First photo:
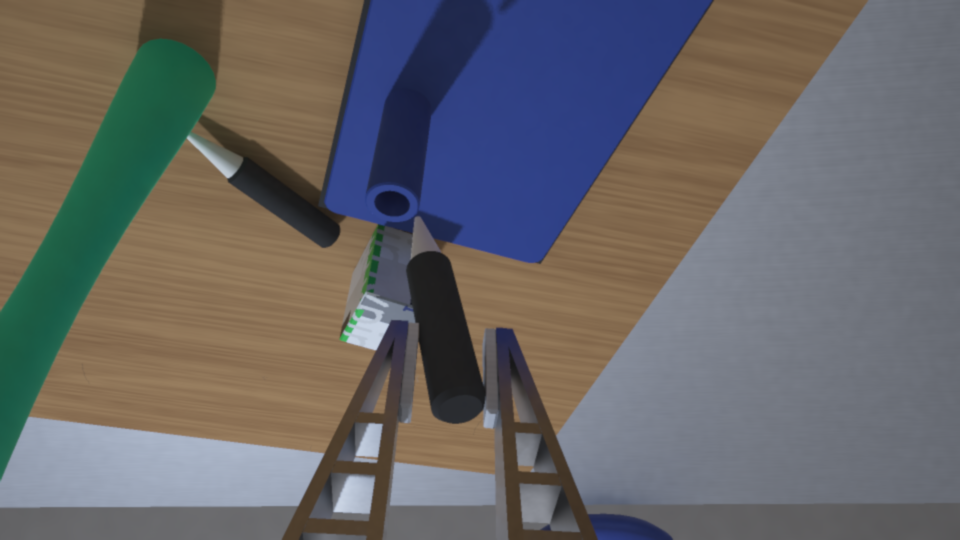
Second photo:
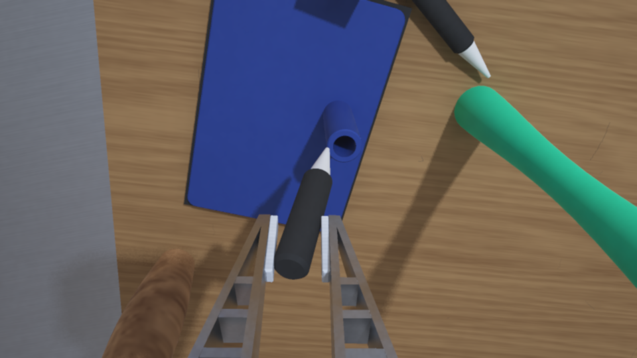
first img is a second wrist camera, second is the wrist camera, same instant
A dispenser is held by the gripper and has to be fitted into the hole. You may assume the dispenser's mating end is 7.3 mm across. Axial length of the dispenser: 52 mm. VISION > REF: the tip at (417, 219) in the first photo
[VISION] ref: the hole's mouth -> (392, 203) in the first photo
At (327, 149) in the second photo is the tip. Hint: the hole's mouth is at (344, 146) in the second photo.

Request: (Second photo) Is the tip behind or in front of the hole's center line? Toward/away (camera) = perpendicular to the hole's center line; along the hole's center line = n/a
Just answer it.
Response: in front

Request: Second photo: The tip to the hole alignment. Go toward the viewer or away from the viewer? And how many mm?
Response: away, 1.5 mm

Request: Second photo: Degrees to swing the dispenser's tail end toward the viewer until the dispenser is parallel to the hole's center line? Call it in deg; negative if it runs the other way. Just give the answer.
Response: 9

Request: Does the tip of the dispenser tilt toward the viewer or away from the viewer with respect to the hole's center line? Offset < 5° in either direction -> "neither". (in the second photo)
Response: toward
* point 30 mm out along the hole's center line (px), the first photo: (373, 314)
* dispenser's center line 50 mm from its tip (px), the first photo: (457, 398)
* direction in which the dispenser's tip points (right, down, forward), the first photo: [-0.19, -0.64, 0.74]
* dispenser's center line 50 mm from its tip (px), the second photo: (292, 262)
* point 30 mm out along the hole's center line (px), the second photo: (353, 187)
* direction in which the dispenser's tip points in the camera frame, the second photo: [0.19, -0.61, 0.77]
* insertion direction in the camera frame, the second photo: [-0.02, -0.46, 0.89]
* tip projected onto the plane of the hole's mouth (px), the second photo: (326, 145)
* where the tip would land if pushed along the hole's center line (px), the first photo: (419, 207)
